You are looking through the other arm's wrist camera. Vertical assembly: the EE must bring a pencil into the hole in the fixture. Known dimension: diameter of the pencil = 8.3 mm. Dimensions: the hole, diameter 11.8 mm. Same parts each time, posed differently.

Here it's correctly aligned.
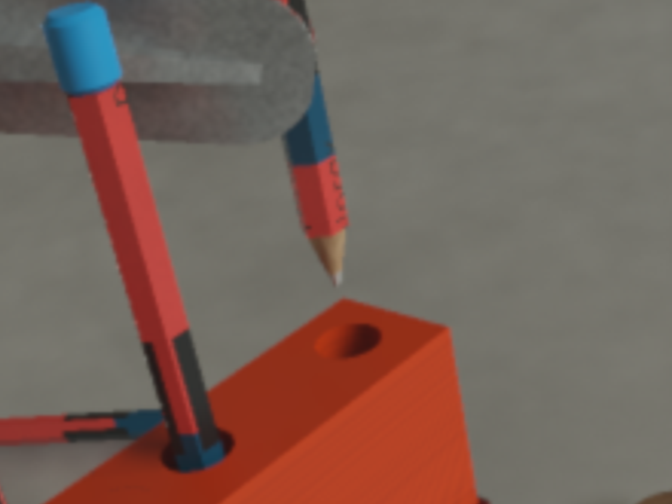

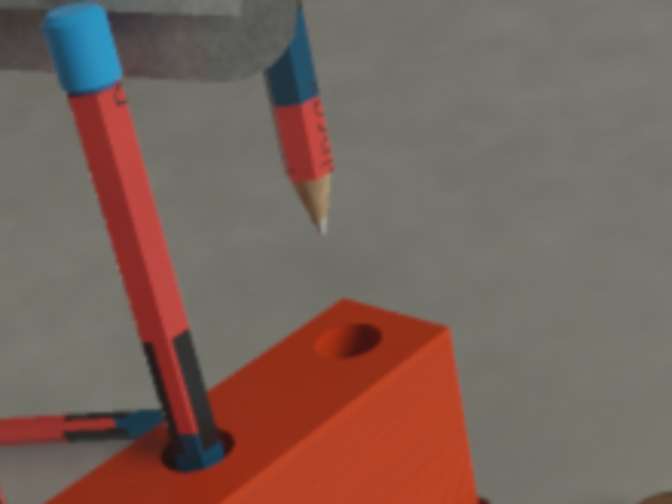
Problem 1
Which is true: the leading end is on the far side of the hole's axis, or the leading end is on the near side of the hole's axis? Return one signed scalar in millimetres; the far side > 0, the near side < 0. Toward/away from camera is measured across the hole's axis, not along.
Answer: -1.3
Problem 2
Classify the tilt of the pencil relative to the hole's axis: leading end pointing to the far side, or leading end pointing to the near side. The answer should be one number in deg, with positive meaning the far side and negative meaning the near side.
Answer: 0
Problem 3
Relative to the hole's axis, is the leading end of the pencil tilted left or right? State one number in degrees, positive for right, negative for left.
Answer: 0
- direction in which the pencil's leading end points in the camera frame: [0.18, 0.87, 0.46]

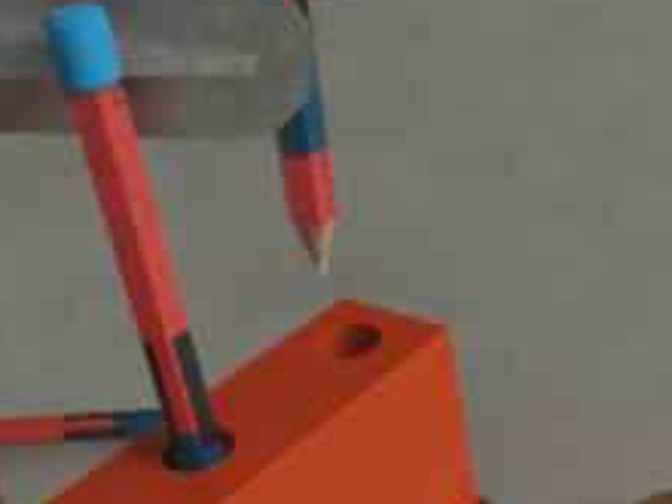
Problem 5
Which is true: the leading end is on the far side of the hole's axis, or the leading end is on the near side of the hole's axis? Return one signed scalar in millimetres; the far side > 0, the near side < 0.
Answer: -2.6
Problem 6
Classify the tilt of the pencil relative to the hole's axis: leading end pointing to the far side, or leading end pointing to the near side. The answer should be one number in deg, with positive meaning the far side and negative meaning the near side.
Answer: 5
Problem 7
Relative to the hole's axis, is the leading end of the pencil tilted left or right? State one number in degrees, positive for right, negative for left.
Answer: -3
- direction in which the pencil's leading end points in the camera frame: [0.12, 0.84, 0.53]

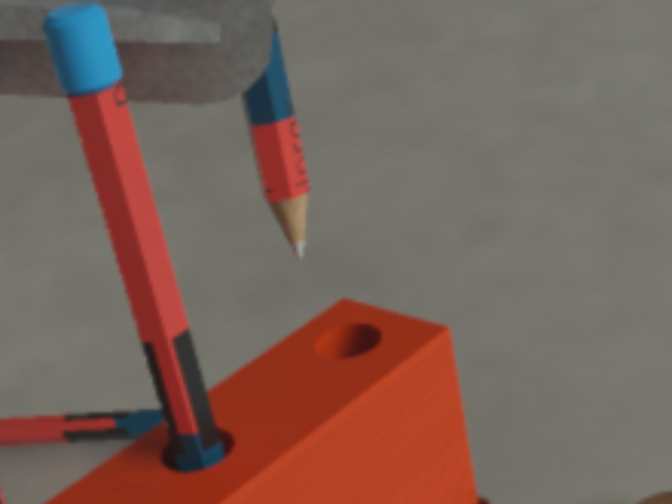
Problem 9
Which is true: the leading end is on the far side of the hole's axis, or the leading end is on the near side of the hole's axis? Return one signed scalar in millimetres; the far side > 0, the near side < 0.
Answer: 1.1
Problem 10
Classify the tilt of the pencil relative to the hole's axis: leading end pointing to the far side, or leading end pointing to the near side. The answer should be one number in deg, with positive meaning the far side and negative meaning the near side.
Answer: -9
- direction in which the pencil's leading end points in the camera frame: [0.18, 0.93, 0.32]

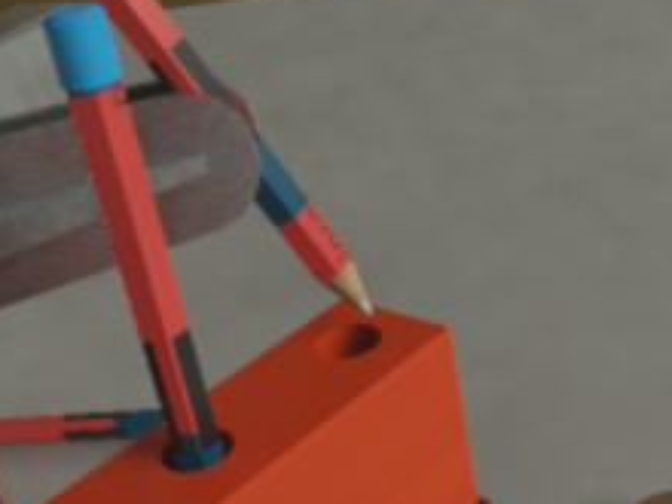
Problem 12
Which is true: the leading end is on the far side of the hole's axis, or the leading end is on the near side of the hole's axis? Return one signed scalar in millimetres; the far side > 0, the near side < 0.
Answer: 3.4
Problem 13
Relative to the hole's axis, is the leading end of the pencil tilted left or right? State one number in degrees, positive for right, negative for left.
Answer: 24
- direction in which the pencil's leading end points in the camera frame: [0.56, 0.73, 0.39]

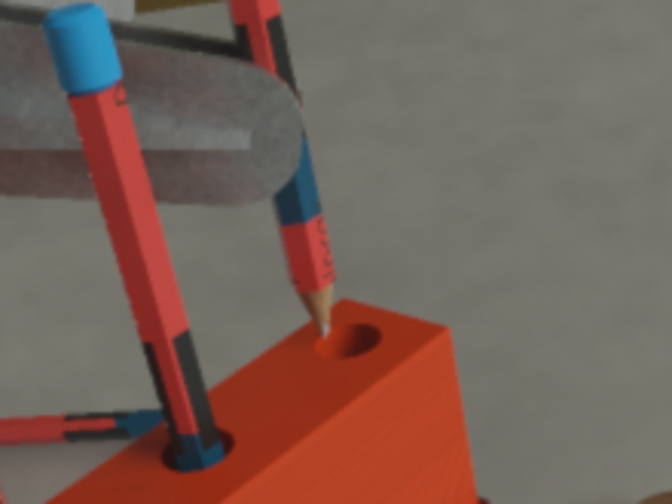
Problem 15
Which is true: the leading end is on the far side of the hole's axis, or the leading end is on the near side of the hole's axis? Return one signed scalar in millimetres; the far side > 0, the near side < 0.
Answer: 3.0
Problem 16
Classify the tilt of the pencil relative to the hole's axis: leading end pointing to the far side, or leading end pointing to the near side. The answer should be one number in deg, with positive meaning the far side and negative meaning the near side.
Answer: 0
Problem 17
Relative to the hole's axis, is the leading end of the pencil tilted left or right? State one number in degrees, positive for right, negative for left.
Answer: 0
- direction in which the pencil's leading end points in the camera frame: [0.18, 0.87, 0.46]
